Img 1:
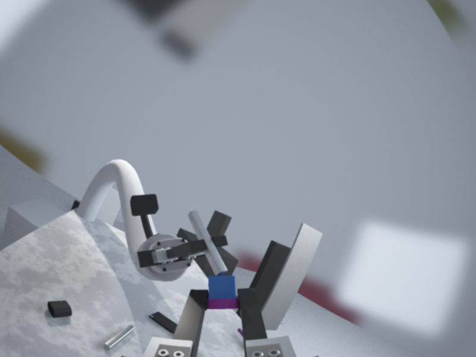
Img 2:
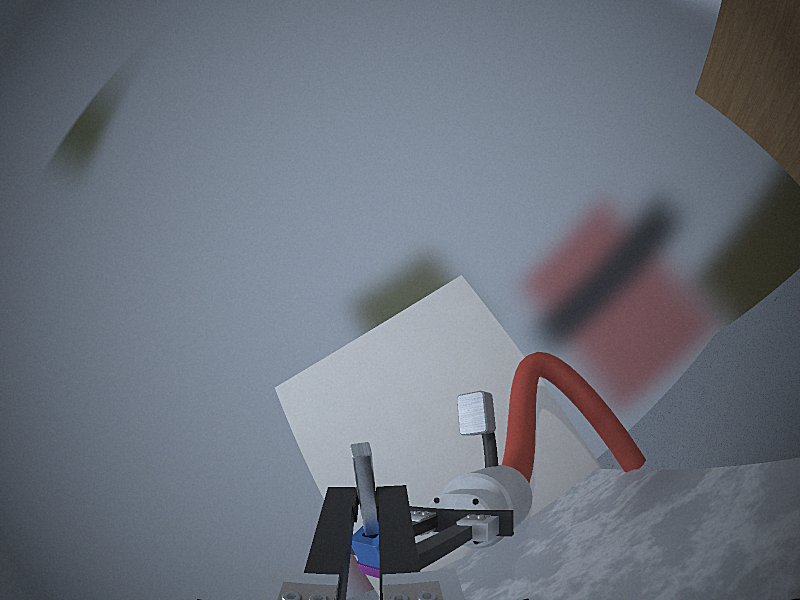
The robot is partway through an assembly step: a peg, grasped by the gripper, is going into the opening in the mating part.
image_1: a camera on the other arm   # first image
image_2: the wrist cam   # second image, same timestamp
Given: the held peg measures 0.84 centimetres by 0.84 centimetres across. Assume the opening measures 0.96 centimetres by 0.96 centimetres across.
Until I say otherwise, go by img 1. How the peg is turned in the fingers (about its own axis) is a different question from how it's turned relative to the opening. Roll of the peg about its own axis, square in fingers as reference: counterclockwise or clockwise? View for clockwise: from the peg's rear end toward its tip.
counterclockwise
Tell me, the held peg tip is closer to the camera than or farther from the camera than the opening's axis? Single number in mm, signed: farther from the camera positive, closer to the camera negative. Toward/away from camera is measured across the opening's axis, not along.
0
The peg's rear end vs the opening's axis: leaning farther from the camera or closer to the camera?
farther
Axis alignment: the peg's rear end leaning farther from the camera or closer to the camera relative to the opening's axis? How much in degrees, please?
farther, 13°
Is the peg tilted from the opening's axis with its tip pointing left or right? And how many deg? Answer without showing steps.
right, 24°
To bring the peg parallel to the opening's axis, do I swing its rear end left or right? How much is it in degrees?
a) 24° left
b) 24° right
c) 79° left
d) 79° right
b
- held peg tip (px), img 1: (221, 273)
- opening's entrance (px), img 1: (222, 276)
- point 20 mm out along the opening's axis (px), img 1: (221, 253)
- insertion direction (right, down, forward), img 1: [0.06, 0.88, -0.47]
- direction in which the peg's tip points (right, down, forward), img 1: [0.47, 0.68, -0.57]
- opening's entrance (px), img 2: (372, 532)
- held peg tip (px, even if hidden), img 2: (371, 529)
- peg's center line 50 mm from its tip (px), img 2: (363, 474)
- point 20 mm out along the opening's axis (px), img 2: (360, 504)
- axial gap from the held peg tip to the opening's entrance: 2 mm
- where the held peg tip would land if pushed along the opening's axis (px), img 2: (372, 531)
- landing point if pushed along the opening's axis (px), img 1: (221, 276)
